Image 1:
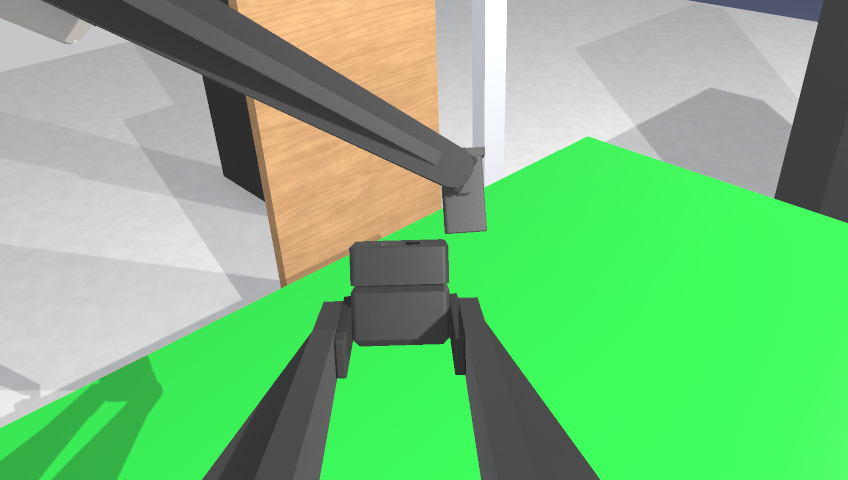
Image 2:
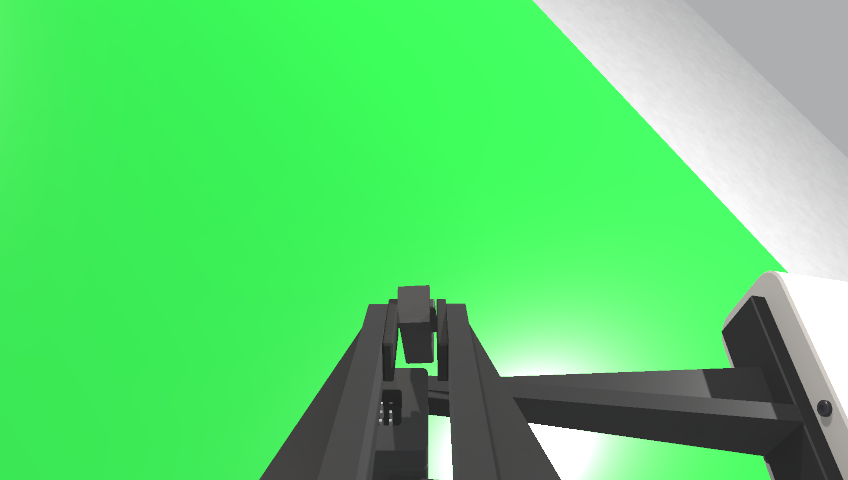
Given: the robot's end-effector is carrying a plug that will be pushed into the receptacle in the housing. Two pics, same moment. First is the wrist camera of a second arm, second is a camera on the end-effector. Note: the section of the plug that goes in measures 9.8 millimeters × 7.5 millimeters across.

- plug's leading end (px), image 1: (465,232)
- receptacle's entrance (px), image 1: (399,243)
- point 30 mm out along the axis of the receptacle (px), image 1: (396,123)
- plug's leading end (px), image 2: (419,348)
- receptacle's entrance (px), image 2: (385,407)
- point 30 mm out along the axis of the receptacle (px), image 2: (379,336)
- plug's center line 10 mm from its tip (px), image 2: (416,326)
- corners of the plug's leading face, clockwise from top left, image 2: (406,333), (433,332), (434,363), (405,364)
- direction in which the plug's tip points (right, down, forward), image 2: [0.08, 0.66, 0.74]
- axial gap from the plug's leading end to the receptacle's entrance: 0.0029 m
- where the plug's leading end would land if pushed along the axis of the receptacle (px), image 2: (420,354)
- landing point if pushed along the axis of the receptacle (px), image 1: (465,244)

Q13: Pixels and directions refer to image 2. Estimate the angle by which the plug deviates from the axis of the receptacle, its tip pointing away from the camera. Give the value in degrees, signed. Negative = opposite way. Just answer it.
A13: +2

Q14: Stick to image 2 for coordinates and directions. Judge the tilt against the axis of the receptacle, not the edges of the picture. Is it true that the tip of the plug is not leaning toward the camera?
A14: Yes

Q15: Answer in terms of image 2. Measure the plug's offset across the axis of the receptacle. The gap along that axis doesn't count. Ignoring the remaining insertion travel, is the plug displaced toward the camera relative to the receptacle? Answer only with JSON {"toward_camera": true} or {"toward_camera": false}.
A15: {"toward_camera": false}

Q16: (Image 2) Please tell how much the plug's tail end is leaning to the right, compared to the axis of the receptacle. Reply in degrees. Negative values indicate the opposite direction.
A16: -4

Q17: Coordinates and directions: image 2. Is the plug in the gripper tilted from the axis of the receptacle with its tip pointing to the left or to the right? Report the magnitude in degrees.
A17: 4° right

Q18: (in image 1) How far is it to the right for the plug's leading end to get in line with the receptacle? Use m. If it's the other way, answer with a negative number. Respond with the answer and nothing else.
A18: -0.0163

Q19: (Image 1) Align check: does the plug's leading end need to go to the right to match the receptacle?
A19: no
